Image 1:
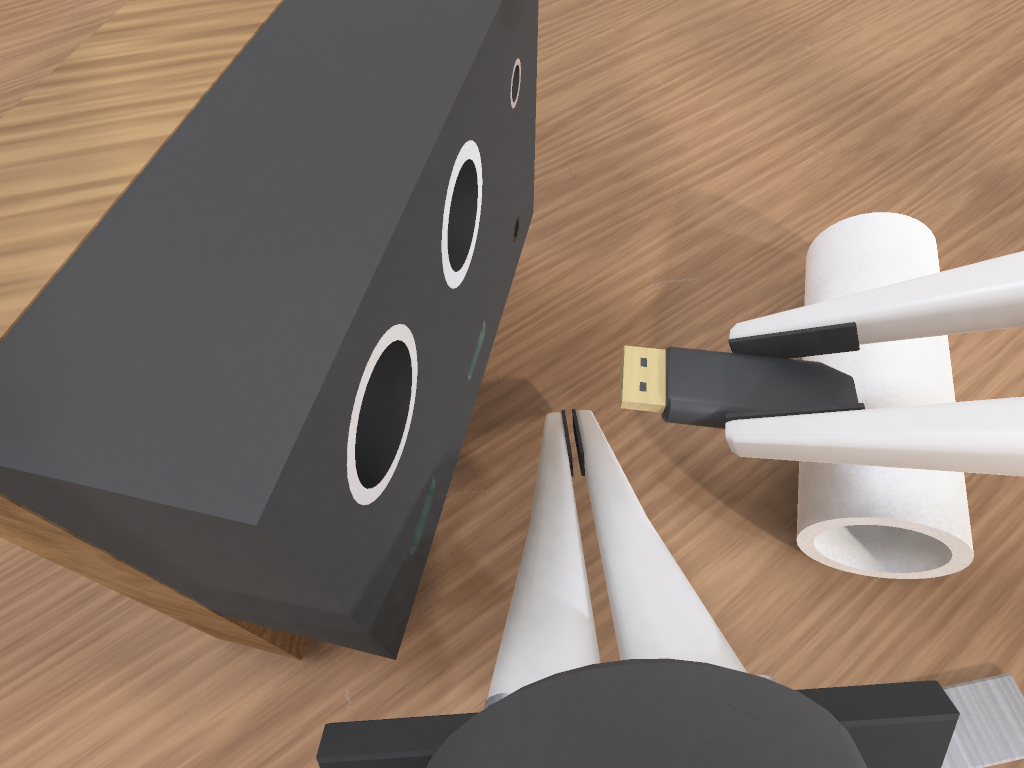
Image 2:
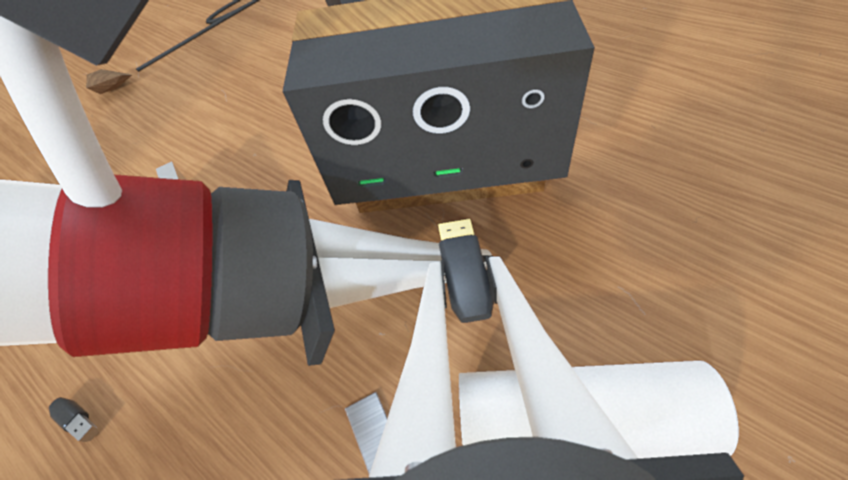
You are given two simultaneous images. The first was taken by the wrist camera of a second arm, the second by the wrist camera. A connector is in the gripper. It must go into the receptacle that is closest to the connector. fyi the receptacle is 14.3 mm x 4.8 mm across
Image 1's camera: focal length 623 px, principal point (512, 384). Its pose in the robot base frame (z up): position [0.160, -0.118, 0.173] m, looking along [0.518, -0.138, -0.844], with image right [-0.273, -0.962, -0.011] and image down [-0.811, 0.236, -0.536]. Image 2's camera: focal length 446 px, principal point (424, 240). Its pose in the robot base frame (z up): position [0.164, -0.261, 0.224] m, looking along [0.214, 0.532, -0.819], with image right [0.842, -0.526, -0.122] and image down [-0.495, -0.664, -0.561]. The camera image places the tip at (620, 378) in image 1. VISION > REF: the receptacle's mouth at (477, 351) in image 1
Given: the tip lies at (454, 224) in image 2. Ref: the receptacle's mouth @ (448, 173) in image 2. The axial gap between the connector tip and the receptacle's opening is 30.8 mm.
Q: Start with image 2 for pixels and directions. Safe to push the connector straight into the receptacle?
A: No. Tilt the connector's tail end 5° left, pivoting on its tip. Turn it 2° counterclockwise, as seen from its tail end. Then push it straight in.
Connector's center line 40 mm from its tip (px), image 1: (819, 400)
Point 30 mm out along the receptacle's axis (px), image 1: (616, 377)
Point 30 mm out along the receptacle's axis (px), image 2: (453, 222)
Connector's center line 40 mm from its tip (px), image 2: (472, 304)
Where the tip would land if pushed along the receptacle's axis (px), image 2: (448, 173)
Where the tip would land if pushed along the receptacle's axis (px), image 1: (477, 351)
